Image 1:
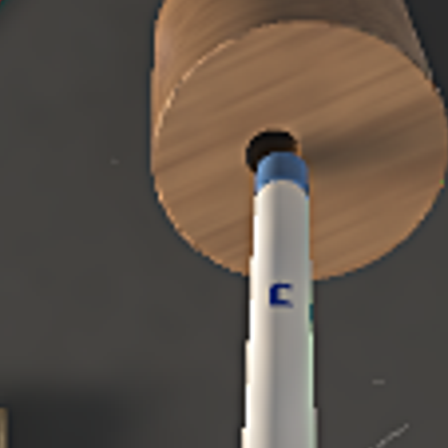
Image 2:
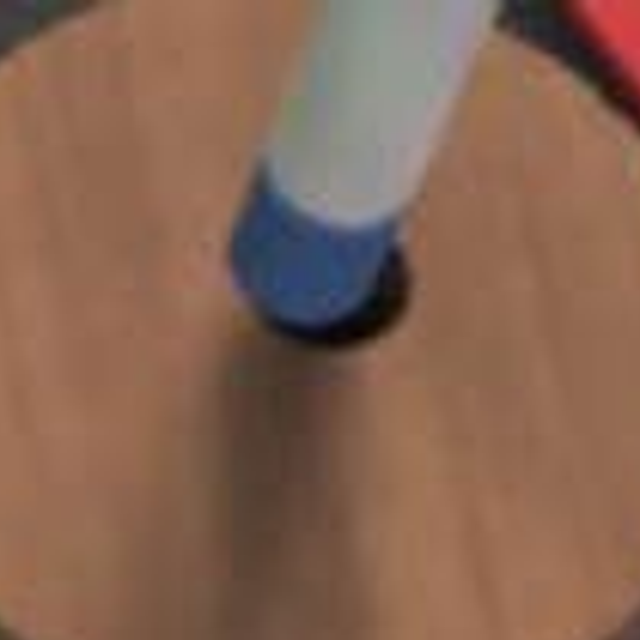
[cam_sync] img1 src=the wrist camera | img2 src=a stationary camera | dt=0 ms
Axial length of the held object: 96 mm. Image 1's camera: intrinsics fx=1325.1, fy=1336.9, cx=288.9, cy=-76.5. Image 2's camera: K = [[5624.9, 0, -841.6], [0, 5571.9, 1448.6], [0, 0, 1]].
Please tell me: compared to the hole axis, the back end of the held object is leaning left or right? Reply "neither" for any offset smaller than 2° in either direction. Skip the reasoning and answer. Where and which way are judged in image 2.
Right
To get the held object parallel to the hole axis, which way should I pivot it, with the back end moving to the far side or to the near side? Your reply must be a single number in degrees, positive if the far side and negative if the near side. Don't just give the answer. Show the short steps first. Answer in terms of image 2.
Leading end at (295, 271)
10 mm back along its center line: (344, 156)
If it were straight, that would be at (329, 167)
The difference has a component of 15.4 px to the far side
At about 17.21 px/mm, that's 15.4 / 17.21 = 0.9 mm
Its back end leans asin(0.9 / 10) = 5° that way, so its leading end points to the near side
Answer: -5
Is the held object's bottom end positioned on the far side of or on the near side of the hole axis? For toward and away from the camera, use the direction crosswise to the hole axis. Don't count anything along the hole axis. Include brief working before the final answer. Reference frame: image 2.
Image 2: leading end at (295, 271), hole at (330, 279)
Image 1: leading end at (282, 171), hole at (273, 154)
Let g be the gap along the axis, d the offset away from image 2's camera, and s the offset to the right in image 2
s ≈ -1.8 mm
In image 2 it looks -0.1 mm out along the axis: 0.53 g + 0.85 d = -0.1
In image 1 it looks 1.0 mm across the axis (right is positive): -0.99 d + 0.15 s = 1.0
Solving: g = 1.9 mm, d = -1.3 mm
Answer: Near side
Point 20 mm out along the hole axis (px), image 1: (284, 231)
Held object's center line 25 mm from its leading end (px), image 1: (281, 264)
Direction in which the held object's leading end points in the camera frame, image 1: [0.00, -0.32, 0.95]
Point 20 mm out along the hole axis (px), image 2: (402, 67)
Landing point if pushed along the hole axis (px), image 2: (289, 289)
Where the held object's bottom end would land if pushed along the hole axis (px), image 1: (281, 164)
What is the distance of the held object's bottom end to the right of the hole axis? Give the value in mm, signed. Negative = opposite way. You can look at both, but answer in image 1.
1.0
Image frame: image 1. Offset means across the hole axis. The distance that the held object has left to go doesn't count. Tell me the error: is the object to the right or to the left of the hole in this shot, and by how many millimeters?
To the right, 1.0 millimeters
